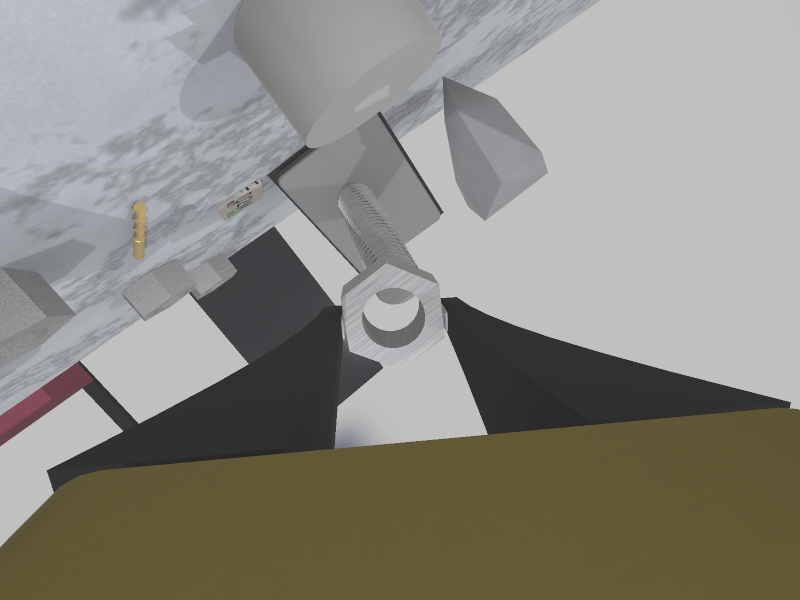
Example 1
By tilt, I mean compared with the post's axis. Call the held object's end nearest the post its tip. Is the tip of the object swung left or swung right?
It's swung right.
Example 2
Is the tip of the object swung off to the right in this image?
Yes.
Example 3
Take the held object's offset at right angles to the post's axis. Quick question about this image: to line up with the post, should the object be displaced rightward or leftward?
It should be displaced rightward.
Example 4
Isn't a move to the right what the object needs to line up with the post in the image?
Yes
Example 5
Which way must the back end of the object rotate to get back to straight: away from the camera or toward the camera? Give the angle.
Away from the camera, 26°
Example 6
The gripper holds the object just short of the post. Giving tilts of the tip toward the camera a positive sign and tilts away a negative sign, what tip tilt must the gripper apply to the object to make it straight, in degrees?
+26°
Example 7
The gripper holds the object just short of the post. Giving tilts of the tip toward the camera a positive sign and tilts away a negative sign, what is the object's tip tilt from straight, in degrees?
-26°
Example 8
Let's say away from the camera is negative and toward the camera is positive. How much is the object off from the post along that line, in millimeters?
+2.3 mm
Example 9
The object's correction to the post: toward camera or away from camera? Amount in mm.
Away from camera, 2.3 mm.
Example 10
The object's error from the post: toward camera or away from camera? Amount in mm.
Toward camera, 2.3 mm.
